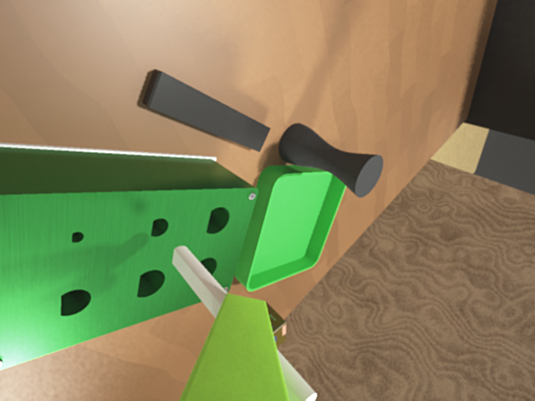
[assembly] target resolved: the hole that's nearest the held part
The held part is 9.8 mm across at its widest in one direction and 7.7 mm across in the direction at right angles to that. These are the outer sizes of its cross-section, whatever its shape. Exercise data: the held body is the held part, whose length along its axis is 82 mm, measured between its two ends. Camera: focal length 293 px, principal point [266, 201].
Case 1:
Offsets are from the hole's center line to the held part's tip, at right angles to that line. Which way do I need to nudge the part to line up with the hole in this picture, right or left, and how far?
Right, 0.8 mm
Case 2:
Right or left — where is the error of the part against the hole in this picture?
Left
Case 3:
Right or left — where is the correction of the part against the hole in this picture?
Right
